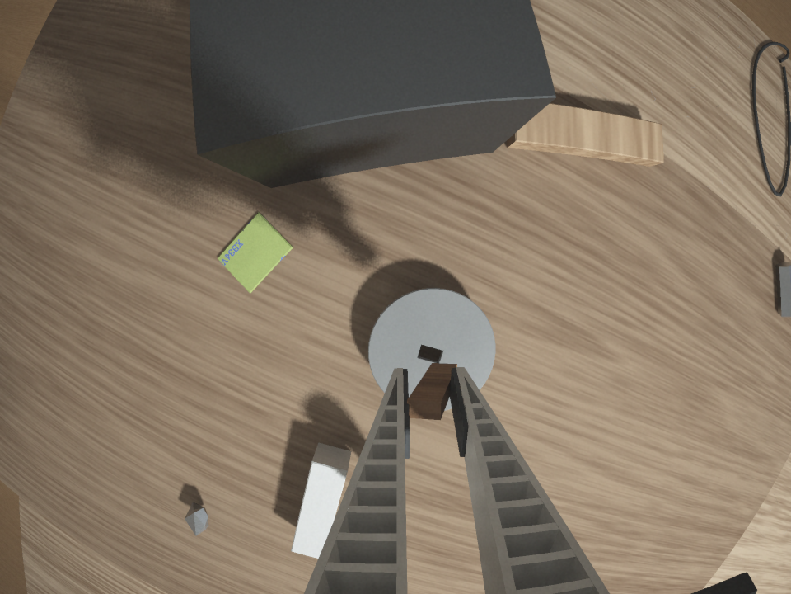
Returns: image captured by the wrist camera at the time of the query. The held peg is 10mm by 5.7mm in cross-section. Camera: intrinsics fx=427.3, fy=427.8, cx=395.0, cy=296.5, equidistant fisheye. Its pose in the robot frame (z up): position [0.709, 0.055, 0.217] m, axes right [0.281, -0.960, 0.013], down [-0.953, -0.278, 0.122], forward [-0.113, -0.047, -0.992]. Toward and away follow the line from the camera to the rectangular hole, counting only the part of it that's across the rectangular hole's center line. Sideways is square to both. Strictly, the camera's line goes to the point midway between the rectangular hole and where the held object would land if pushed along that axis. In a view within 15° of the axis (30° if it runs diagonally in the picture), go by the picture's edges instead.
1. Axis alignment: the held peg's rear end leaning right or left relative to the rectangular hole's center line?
left

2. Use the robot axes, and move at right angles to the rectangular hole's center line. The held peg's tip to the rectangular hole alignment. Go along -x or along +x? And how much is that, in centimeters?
-x, 0.37 cm

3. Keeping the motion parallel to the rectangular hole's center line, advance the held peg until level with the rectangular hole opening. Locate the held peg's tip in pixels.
(434, 347)

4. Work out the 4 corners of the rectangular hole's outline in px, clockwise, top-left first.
(421, 344), (443, 350), (439, 363), (417, 357)

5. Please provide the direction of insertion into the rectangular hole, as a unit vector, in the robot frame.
[0.00, 0.00, -1.00]

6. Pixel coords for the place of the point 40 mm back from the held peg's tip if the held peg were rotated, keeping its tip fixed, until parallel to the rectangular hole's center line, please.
(460, 408)

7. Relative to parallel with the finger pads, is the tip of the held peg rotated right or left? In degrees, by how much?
right, 13°

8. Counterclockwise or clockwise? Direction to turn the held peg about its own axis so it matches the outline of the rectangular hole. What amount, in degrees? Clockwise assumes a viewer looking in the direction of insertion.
clockwise, 17°

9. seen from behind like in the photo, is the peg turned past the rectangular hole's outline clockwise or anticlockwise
anticlockwise

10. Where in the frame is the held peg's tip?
(444, 370)

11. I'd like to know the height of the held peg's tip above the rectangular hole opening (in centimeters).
3.82 cm

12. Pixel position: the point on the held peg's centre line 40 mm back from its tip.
(427, 403)

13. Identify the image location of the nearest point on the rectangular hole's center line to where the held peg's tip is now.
(439, 378)

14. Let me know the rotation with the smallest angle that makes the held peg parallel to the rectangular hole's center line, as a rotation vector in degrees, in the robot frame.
[15, 3, 0]

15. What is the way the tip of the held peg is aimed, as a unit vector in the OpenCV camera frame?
[0.24, -0.09, 0.97]

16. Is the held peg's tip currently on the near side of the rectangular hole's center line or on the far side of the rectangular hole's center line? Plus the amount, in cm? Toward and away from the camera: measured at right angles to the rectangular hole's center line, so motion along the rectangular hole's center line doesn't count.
near side, 0.23 cm

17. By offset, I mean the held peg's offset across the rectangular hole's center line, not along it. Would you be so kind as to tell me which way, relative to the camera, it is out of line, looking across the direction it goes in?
Toward the camera

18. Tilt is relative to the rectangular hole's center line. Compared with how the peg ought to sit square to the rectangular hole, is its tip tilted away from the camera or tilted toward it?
Away from the camera

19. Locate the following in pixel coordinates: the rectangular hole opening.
(430, 354)
